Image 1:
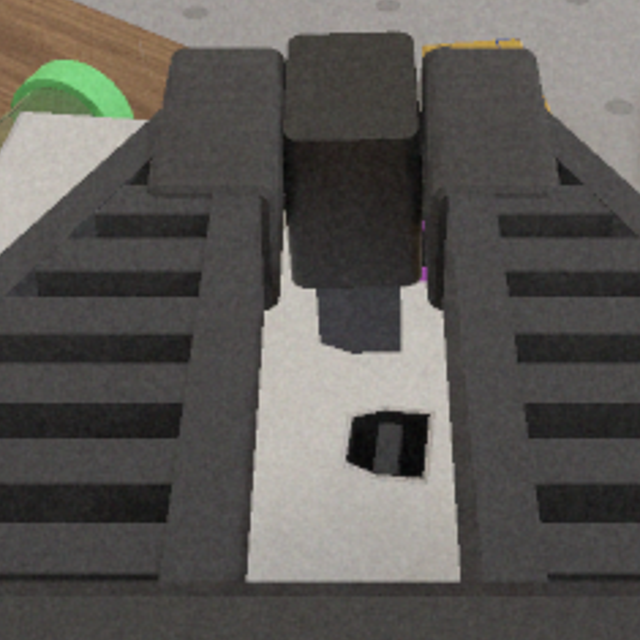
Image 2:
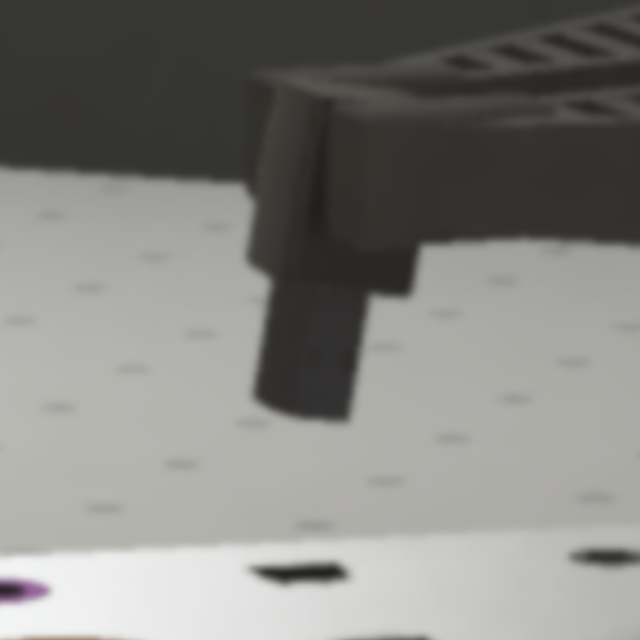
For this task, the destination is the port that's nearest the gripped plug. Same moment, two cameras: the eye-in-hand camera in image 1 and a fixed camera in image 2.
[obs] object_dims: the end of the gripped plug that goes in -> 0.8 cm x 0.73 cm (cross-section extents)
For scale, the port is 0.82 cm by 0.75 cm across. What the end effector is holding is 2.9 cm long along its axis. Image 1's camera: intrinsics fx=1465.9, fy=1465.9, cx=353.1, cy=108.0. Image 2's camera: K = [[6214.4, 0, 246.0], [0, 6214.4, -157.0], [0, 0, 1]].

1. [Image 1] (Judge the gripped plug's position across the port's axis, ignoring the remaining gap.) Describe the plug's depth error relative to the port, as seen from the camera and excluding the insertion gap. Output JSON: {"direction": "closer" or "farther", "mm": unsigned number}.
{"direction": "farther", "mm": 1}

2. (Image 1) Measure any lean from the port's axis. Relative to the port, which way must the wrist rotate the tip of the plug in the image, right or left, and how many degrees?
Left, 1.5 degrees

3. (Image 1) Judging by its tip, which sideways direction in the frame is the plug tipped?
Right

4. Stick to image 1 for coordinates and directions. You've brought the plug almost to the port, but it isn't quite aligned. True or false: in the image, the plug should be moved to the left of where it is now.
False

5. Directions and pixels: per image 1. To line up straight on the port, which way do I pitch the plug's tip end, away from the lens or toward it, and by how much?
Toward the lens, 9.0°

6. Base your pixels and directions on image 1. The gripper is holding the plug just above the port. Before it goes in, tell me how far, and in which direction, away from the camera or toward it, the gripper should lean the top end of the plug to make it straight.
9.0 degrees, away from the camera

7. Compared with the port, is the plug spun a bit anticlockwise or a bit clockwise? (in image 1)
anticlockwise

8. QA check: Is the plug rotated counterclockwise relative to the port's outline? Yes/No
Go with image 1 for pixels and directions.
Yes

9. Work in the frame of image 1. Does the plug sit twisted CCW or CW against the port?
It sits twisted 6.6° CCW.
